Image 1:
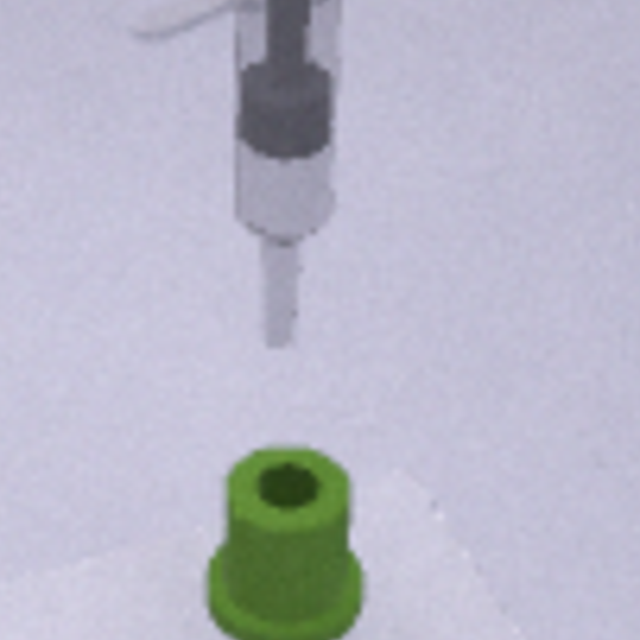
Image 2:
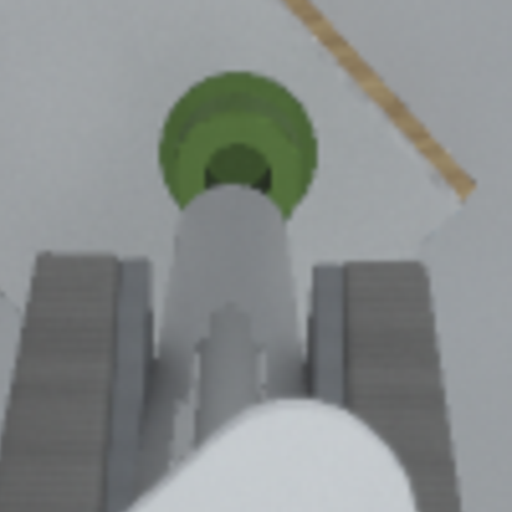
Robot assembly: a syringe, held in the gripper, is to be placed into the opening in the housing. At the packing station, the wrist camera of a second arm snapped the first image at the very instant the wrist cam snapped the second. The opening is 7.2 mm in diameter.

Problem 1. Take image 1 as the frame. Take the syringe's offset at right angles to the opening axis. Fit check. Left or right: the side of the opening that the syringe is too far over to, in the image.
Left
